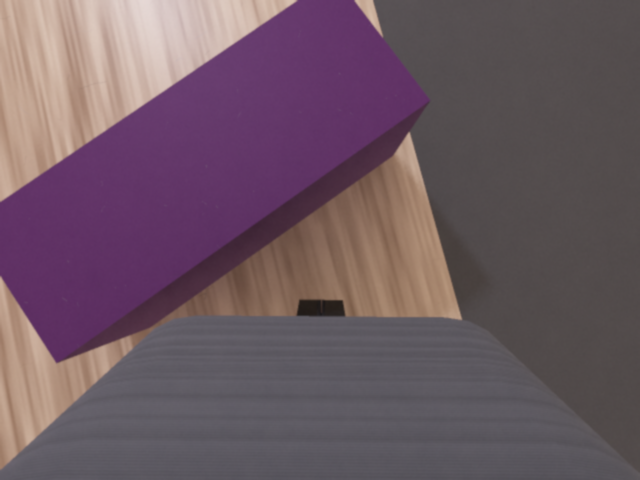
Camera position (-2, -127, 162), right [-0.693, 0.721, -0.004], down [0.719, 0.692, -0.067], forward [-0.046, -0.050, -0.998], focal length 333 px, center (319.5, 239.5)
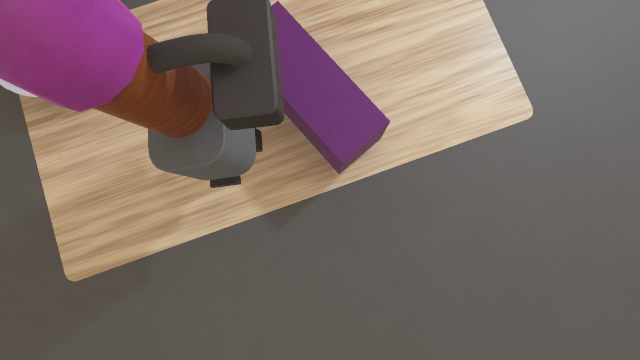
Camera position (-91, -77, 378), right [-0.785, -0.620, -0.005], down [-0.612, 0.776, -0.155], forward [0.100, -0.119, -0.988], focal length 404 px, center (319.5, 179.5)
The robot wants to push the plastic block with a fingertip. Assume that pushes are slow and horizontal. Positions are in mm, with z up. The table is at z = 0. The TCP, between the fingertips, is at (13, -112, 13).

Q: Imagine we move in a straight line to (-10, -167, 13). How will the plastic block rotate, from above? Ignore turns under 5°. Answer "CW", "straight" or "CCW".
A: CCW
